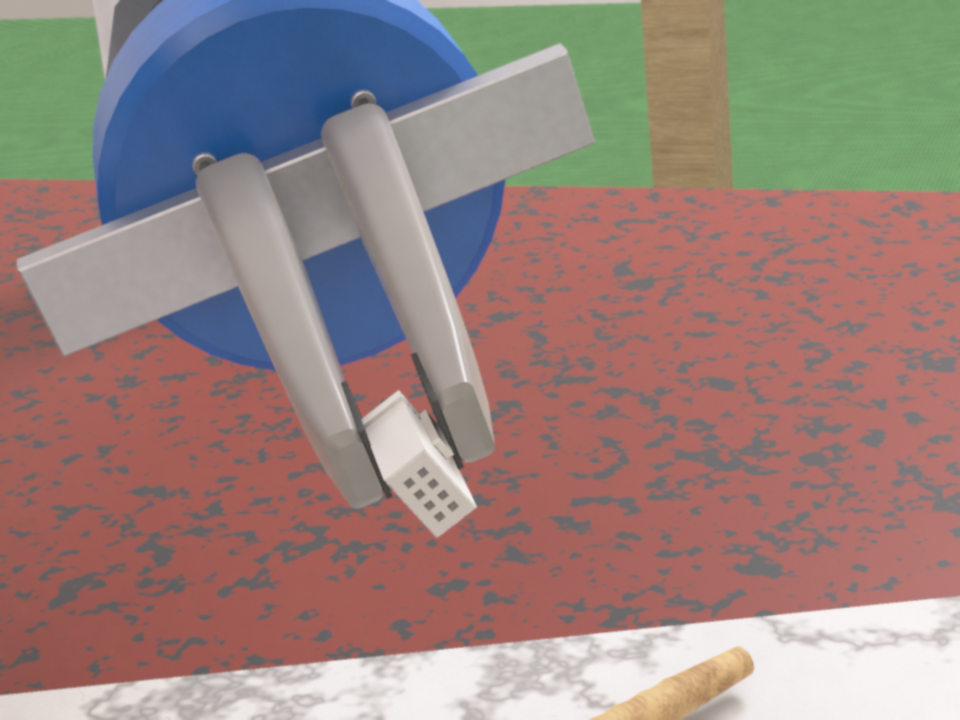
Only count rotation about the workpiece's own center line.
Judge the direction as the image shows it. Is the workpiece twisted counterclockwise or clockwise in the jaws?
counterclockwise
